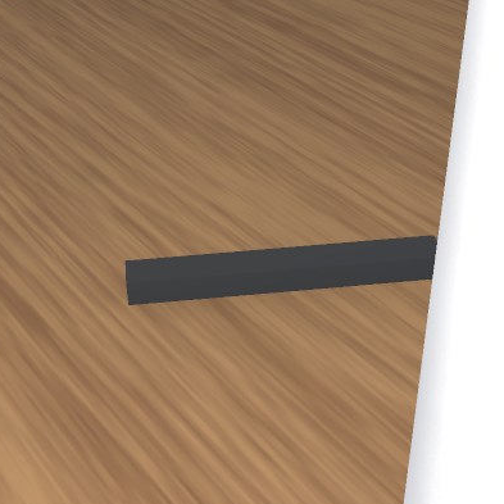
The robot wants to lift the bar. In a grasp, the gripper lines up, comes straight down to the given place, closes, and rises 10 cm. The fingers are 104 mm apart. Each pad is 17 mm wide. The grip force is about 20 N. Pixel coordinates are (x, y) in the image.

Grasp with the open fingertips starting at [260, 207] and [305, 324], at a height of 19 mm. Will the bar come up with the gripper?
No
